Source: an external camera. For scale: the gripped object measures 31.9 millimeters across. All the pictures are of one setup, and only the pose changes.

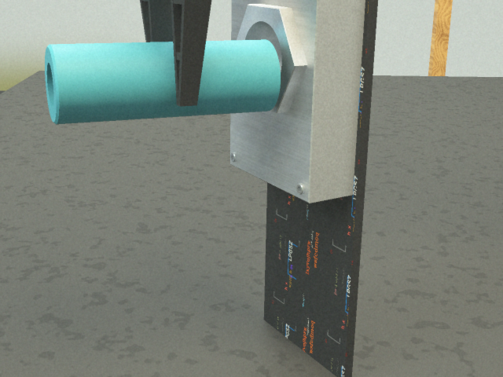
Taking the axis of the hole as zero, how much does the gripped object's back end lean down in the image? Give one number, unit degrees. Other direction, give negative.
-2
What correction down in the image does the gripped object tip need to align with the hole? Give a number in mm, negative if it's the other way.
-8.0
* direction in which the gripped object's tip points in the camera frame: [0.92, -0.10, 0.37]

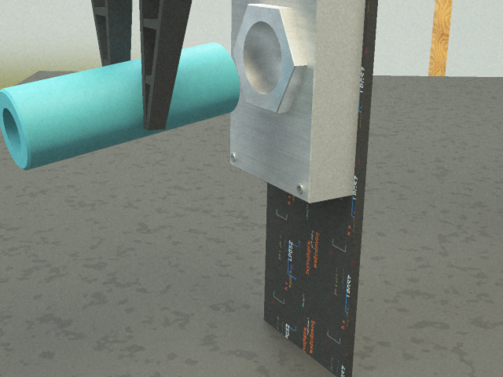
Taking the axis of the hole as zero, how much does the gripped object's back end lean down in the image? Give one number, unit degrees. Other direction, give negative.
+8
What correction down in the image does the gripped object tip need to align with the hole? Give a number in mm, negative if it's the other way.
-7.6
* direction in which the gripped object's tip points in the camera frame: [0.81, -0.29, 0.51]

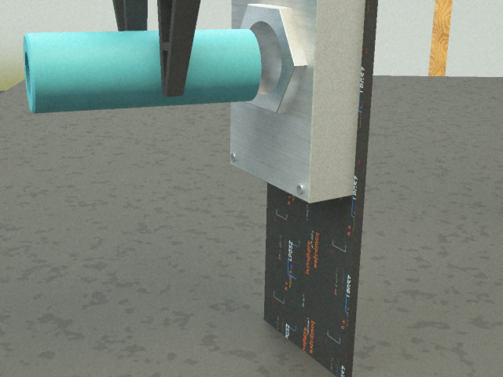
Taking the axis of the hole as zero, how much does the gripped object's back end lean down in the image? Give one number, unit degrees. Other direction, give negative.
-2
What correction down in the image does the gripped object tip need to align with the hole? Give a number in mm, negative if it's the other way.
-2.8
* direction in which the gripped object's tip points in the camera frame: [0.93, -0.10, 0.36]

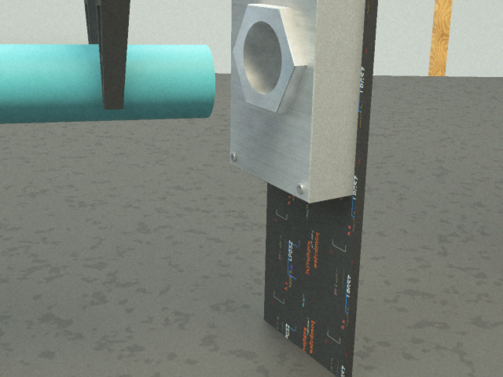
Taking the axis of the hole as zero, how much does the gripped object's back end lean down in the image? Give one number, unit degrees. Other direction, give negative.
-4
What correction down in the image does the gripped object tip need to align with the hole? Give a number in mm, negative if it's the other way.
-8.5
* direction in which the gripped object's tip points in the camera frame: [0.95, -0.06, 0.30]
